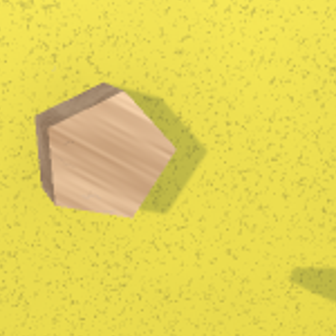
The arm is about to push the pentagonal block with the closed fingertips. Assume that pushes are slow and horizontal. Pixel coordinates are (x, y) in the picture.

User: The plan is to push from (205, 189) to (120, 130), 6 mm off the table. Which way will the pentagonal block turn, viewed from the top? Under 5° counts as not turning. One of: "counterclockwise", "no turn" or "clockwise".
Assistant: counterclockwise
